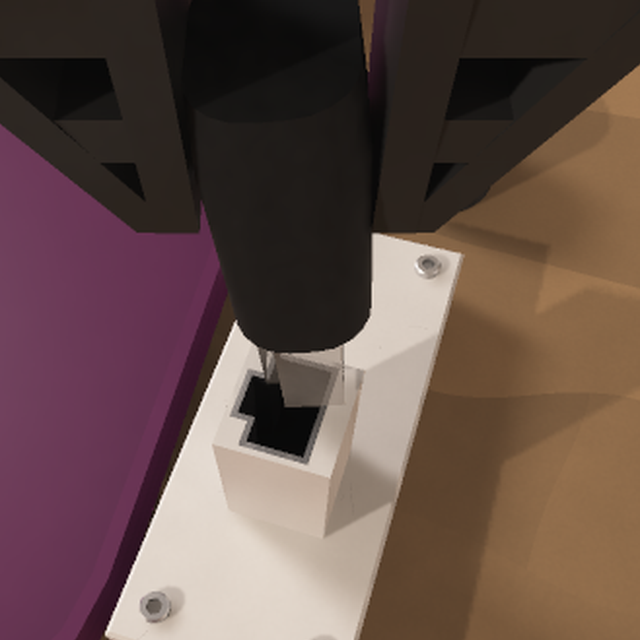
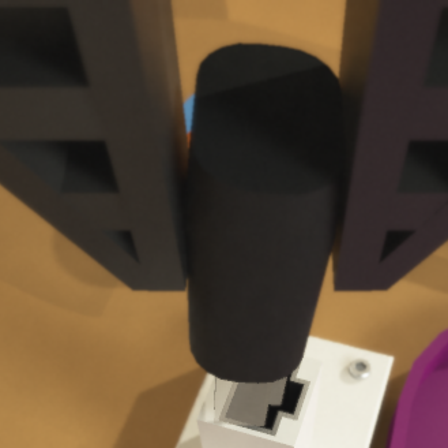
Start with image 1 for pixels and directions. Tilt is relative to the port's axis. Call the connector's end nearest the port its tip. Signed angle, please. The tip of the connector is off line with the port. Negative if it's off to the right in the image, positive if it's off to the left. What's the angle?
-6°
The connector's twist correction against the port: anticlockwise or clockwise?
The twist correction is clockwise.
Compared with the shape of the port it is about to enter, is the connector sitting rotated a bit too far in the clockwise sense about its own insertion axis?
No
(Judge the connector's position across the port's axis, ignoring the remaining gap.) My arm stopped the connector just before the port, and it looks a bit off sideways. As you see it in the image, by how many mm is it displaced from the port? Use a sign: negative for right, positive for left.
-2.8 mm
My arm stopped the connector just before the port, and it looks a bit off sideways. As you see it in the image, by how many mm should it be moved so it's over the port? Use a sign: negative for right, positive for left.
+2.8 mm
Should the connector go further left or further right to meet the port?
left
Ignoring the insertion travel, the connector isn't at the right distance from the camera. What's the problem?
It's too far from the camera.
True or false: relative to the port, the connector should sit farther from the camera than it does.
False
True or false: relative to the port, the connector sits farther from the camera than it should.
True
